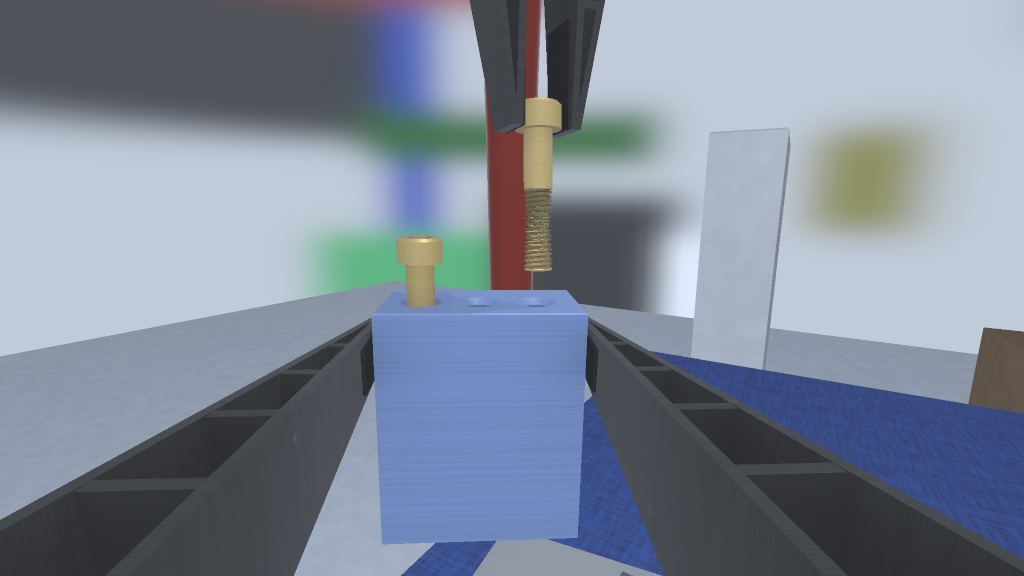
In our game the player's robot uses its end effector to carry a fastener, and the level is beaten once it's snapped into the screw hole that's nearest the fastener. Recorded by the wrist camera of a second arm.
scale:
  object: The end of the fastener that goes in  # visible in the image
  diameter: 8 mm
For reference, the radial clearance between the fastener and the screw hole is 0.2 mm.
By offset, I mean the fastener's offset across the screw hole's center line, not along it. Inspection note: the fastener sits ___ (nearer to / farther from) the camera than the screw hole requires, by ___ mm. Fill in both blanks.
Nearer to, 2 mm

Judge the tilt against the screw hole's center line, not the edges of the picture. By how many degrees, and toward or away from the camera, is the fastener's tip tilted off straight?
4 degrees, toward the camera.

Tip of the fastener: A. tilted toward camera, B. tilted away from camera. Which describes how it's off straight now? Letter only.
A

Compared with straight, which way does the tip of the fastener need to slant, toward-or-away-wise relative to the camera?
Away from the camera

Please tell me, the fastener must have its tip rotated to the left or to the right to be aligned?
To the left.

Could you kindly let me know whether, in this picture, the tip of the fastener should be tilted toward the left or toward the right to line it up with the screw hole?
The tip should be tilted toward the left.
